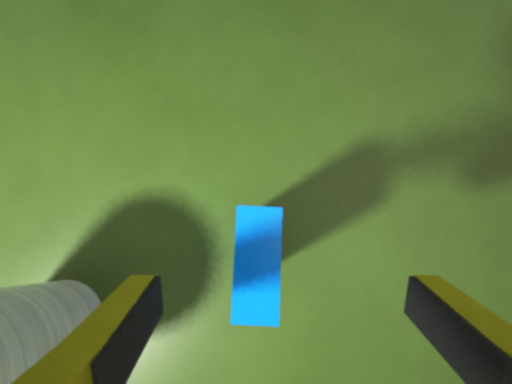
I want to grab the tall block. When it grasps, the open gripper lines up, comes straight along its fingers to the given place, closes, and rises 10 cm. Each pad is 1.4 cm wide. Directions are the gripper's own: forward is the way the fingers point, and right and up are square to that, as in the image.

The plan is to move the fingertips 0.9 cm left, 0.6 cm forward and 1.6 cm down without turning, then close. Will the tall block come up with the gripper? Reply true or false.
true

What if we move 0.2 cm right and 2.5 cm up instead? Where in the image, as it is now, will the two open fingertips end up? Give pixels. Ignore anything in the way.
(162, 222) and (421, 222)

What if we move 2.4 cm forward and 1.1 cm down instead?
(184, 281) and (369, 281)
